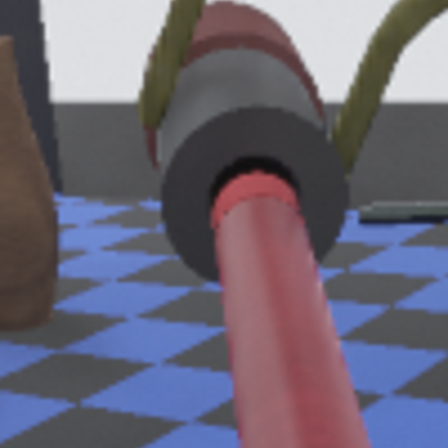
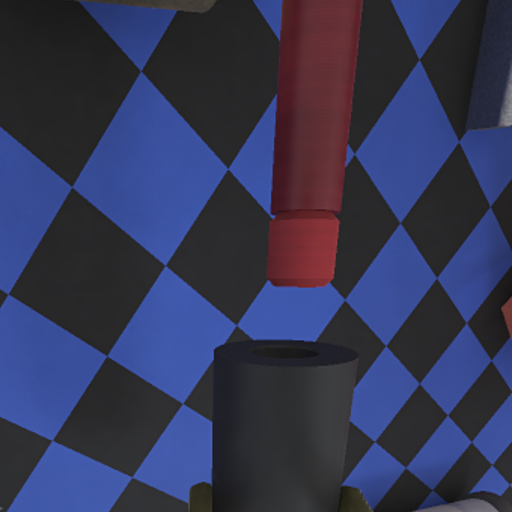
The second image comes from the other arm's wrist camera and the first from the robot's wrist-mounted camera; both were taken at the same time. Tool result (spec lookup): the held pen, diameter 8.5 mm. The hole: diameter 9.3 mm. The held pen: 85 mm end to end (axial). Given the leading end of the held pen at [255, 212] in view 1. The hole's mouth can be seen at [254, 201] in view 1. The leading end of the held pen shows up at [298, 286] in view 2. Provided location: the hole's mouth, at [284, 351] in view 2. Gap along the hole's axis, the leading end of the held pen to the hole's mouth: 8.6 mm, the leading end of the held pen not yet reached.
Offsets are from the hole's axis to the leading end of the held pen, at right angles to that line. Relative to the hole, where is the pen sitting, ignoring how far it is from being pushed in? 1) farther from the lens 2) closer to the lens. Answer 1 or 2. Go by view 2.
2

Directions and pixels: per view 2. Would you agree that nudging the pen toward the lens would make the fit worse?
Yes

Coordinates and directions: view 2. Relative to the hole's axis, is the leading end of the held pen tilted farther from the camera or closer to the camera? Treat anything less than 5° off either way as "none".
none

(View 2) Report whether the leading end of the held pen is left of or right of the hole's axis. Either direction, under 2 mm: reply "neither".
neither

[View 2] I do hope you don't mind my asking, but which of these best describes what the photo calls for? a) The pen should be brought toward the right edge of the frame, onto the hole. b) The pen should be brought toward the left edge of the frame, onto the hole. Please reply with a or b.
b
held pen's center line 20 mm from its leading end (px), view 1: [270, 284]
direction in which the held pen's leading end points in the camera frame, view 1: [0.01, -0.49, 0.87]
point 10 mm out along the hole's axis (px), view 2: [290, 274]
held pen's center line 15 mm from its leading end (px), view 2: [309, 152]
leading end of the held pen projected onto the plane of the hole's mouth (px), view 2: [293, 352]
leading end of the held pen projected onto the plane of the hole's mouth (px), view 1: [249, 188]

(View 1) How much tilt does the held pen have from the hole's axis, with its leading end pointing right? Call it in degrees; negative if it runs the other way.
+1.0
